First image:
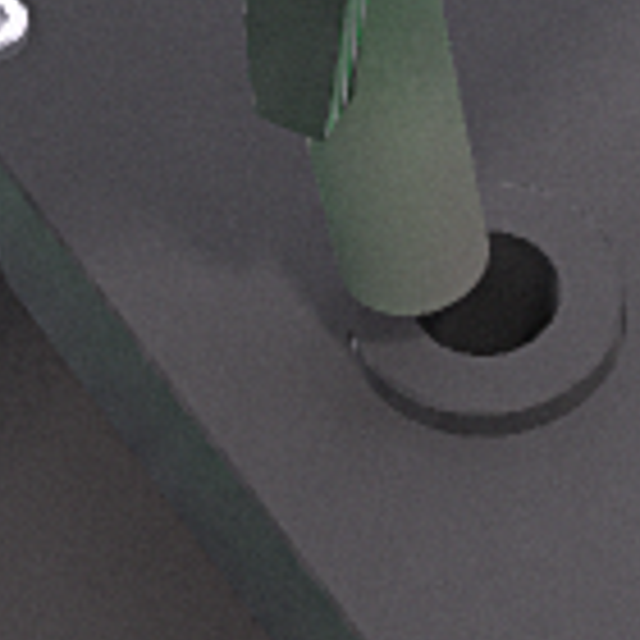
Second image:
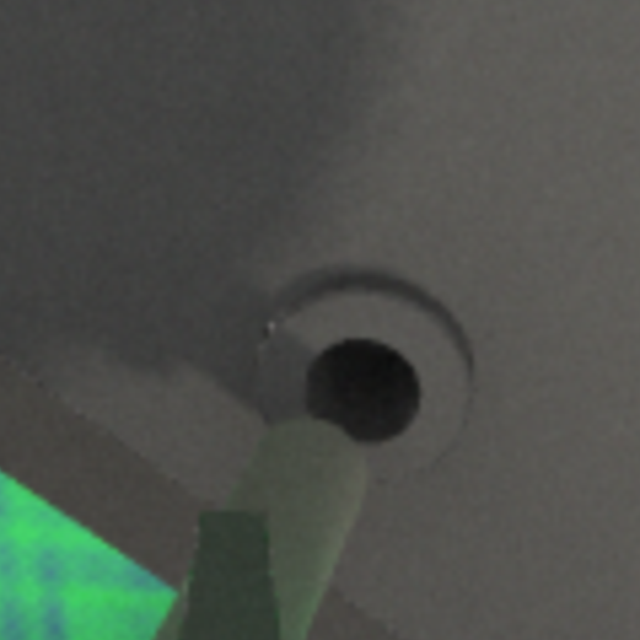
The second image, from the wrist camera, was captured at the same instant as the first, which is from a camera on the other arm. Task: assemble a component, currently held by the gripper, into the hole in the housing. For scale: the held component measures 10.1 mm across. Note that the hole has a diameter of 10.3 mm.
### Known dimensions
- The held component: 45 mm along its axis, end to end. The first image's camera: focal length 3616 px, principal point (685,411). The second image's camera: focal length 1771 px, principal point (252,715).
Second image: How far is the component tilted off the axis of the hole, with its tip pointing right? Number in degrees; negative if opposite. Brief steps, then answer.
Tip at (310,470)
10 mm back along its center line: (281,530)
If it were straight, that would be at (291,535)
The difference has a component of 10.8 px left
At about 12.38 px/mm, that's 10.8 / 12.38 = 0.9 mm
Its tail end leans asin(0.9 / 10) = 5° that way, so its tip points right
So: 5

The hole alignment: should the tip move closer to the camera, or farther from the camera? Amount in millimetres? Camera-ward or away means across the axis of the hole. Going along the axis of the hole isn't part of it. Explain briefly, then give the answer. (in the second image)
The second image: tip at (310,470), hole at (361,392)
The first image: tip at (413,254), hole at (485,292)
Let g be the gap along the axis, d the offset away from the second image's camera, and s the offset to the right in the second image
s ≈ -2.5 mm
In the second image it looks 7.4 mm out along the axis: 0.5 g + 0.87 d + 0.01 s = 7.4
In the first image it looks 3.0 mm out along the axis: 0.56 g - 0.66 d - 0.51 s = 3.0
Solving: g = 7.8 mm, d = 4.0 mm
So: Closer, 4.0 mm

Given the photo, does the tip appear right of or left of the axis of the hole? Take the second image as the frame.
Left
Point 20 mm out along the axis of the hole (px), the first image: (466,119)
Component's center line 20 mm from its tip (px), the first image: (368,56)
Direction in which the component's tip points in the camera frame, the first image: [0.08, 0.58, 0.81]
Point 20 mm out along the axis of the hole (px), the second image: (329,516)
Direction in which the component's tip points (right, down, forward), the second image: [0.25, -0.58, 0.77]
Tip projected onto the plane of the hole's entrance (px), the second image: (323,424)
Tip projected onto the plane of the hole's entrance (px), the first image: (422,320)
